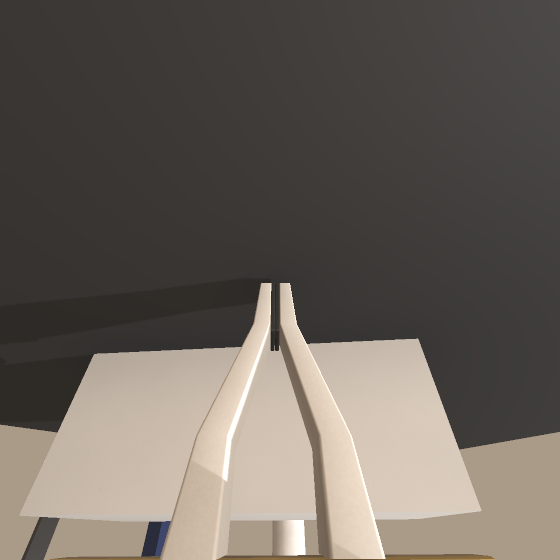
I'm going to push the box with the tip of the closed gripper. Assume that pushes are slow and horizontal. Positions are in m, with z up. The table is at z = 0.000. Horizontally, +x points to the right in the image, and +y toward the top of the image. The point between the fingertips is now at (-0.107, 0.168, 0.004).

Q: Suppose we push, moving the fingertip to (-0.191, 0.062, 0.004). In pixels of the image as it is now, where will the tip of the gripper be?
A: (160, 387)

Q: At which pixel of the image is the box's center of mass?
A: (258, 438)

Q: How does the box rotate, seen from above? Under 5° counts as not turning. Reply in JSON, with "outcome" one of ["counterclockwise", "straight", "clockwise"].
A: {"outcome": "counterclockwise"}

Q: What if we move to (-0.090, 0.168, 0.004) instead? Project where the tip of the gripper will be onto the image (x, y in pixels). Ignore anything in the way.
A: (315, 294)

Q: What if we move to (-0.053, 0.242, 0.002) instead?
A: (485, 104)

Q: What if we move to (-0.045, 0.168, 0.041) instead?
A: (450, 376)
